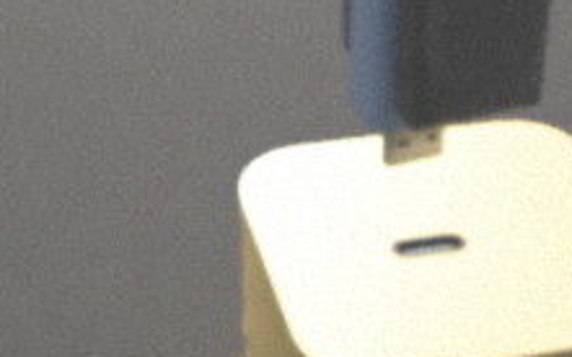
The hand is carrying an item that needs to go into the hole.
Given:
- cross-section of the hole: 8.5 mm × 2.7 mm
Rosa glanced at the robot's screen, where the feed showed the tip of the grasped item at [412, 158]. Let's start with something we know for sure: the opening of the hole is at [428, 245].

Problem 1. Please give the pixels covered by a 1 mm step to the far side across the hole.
4.8
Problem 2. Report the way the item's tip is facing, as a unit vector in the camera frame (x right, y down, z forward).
[-0.05, 0.69, 0.72]
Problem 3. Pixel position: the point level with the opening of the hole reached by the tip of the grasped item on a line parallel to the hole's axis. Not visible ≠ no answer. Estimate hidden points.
[407, 248]
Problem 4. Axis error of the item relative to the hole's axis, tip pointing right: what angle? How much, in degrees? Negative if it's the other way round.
1
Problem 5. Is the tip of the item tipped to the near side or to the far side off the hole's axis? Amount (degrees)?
Far side, 1 degree
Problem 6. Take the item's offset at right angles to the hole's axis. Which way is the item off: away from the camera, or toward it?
toward
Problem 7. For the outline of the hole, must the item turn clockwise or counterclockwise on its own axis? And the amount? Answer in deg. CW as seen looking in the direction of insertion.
Clockwise, 8 degrees
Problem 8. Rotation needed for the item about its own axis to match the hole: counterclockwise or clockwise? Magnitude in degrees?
Clockwise, 8 degrees
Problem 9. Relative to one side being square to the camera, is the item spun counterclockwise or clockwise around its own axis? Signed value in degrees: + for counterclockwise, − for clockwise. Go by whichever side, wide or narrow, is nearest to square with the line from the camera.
27
